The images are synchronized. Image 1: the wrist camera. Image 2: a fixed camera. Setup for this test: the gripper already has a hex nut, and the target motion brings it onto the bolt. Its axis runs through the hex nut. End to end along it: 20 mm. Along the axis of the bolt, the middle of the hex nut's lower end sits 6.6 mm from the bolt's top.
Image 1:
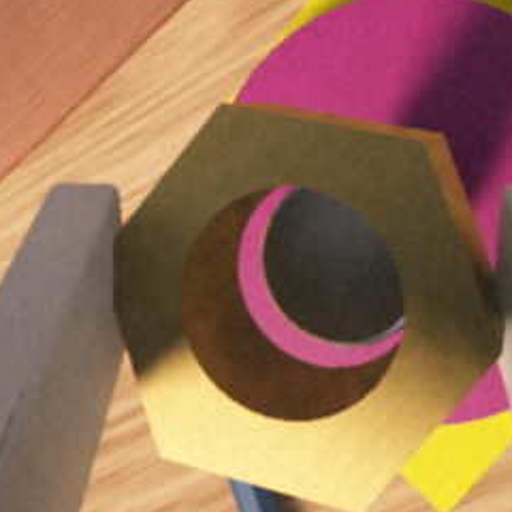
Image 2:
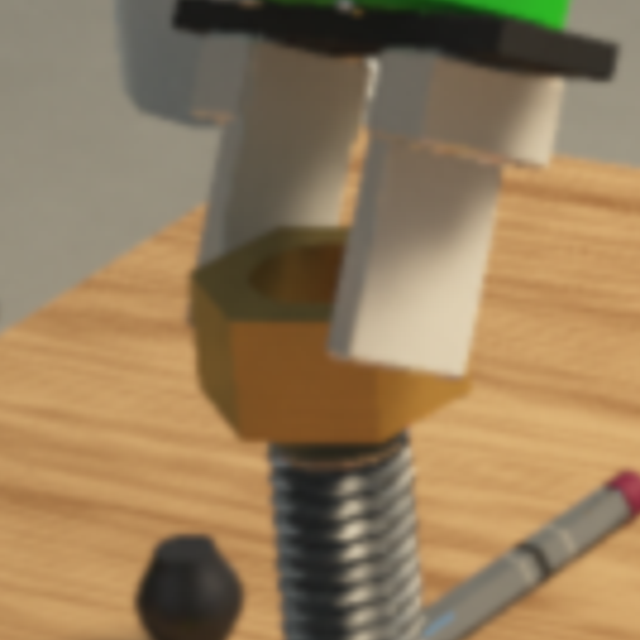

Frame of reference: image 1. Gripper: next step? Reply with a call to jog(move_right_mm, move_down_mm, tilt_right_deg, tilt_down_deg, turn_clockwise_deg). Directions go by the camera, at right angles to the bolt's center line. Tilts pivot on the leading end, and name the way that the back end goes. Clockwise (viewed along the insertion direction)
jog(0.0, 0.0, 0, 0, 0)
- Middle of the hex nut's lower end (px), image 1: x=330, y=269
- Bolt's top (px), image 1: x=340, y=260
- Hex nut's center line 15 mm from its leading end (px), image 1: x=301, y=293
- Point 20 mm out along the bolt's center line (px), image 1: x=304, y=290
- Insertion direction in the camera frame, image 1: [0.24, 0.03, 0.97]
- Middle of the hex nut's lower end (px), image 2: x=334, y=391
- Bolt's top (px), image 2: x=337, y=428
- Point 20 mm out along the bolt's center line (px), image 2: x=328, y=313
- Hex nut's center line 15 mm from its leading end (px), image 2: x=328, y=304
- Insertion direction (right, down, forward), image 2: [0.02, 0.93, 0.36]
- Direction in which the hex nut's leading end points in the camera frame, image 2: [0.02, 0.93, 0.36]
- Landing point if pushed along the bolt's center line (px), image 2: x=337, y=428
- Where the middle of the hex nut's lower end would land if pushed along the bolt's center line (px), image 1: x=341, y=260
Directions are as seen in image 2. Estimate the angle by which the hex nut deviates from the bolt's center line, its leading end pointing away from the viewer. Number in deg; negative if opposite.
-0.1
